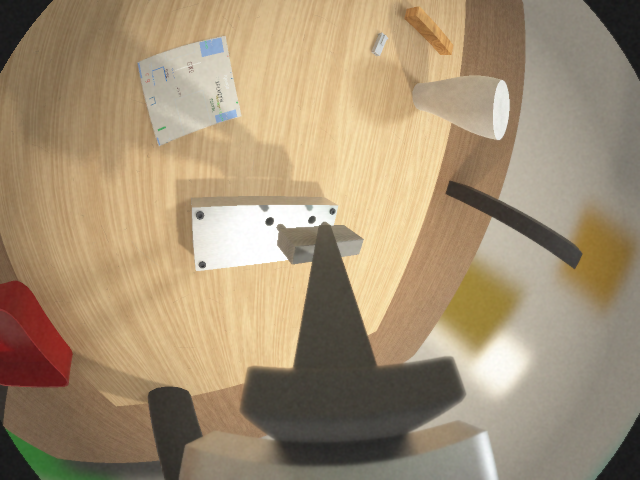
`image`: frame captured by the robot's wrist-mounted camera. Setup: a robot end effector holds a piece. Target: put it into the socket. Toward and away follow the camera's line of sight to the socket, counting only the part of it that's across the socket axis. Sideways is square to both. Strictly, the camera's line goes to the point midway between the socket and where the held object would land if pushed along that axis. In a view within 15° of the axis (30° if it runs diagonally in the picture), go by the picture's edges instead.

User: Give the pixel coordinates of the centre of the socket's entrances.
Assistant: (291, 220)
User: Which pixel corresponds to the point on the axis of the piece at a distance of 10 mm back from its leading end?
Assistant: (309, 231)
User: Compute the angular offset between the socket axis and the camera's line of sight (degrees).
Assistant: 35.4°
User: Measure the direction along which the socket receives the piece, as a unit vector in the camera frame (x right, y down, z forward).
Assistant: [-0.51, -0.48, 0.71]
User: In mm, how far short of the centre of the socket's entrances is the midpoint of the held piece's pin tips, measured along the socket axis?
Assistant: 13.3 mm
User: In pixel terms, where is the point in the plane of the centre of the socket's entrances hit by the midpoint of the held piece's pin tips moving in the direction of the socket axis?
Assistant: (295, 218)
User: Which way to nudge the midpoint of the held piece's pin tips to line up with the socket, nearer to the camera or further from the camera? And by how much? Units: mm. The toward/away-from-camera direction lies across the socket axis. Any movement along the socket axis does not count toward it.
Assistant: nearer, 1.0 mm
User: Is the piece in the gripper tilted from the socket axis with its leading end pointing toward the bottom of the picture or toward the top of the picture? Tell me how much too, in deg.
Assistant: up, 0.1°
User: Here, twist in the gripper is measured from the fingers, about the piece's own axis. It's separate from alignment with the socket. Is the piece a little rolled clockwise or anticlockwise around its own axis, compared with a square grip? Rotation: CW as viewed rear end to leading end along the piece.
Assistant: clockwise
